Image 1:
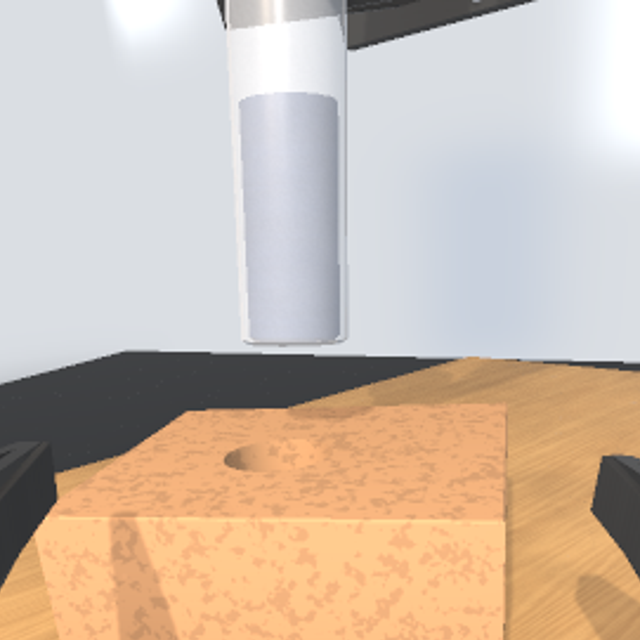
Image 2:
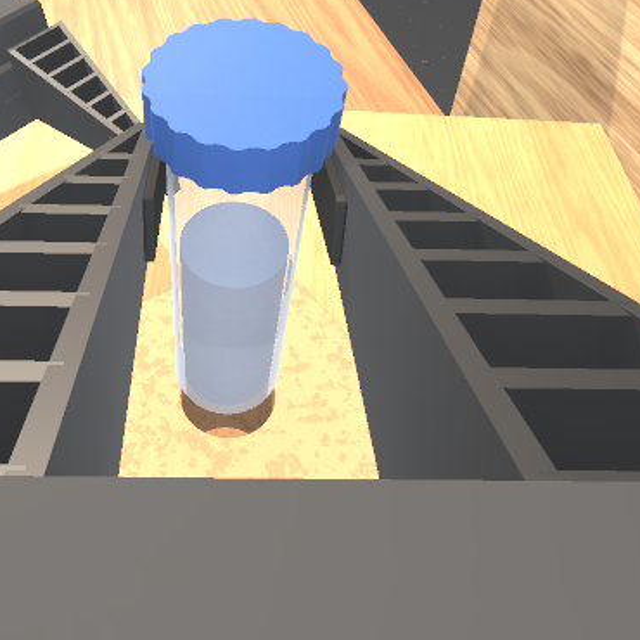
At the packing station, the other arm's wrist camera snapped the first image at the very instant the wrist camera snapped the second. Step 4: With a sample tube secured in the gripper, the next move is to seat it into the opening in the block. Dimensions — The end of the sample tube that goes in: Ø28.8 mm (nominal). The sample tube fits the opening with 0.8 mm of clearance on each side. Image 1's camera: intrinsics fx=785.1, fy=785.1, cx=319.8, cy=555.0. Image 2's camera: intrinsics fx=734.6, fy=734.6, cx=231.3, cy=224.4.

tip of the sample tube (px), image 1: (294, 342)
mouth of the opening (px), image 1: (277, 454)
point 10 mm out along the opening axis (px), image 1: (274, 419)
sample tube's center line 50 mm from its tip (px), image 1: (289, 135)
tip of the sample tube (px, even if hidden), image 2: (227, 368)
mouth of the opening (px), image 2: (227, 395)
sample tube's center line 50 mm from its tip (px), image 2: (233, 262)
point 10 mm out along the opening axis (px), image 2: (228, 377)
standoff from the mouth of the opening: 29.0 mm
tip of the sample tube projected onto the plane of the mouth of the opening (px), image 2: (225, 422)
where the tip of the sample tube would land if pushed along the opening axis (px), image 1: (304, 446)

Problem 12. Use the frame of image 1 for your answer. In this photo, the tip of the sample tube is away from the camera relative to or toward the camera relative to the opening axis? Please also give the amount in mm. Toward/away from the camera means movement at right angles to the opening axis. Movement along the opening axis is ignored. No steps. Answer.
away, 6.0 mm

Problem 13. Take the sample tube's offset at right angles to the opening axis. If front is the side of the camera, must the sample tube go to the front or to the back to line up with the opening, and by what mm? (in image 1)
To the front, 6.0 mm.

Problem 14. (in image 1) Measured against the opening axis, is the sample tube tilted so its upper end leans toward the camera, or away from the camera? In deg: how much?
away, 4°

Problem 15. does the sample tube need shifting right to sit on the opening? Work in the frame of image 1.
no

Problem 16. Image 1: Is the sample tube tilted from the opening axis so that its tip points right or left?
left

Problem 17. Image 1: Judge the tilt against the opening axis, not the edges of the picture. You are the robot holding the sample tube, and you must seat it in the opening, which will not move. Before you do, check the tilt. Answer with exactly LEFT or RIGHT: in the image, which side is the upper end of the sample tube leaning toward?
RIGHT

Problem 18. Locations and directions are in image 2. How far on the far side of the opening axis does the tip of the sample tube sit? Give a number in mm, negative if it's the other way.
-9.7
